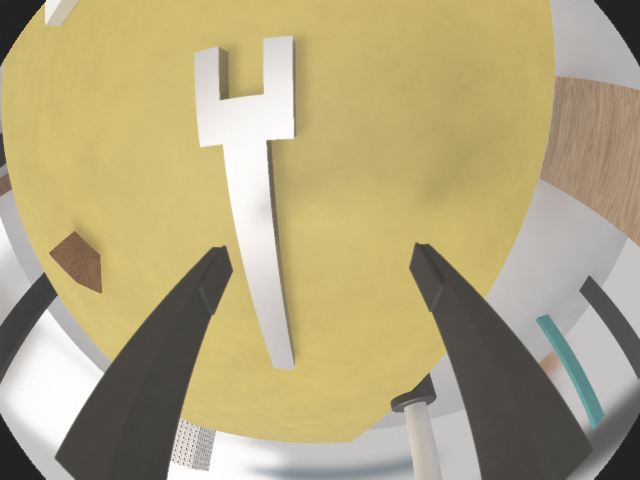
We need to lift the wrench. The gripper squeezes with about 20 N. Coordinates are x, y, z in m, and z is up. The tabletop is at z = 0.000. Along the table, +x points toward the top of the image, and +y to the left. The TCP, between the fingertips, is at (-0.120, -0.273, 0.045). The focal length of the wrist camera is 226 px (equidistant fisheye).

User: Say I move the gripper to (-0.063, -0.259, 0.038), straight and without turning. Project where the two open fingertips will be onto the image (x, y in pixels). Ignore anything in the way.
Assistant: (188, 140) and (397, 128)

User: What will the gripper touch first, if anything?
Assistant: Nothing

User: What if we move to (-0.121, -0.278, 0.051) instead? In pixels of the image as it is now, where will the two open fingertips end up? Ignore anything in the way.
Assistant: (236, 267) and (424, 263)

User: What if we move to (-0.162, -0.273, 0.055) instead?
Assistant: (242, 328) and (398, 325)
